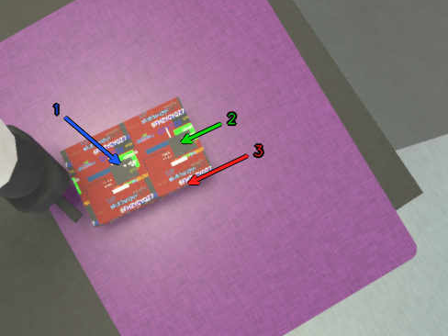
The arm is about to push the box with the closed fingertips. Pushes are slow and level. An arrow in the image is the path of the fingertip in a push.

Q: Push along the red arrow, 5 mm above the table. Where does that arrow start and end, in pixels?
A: From (246, 156) to (190, 182)

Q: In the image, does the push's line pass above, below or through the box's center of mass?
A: Below it

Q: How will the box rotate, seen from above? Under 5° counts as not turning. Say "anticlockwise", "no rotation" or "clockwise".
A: clockwise
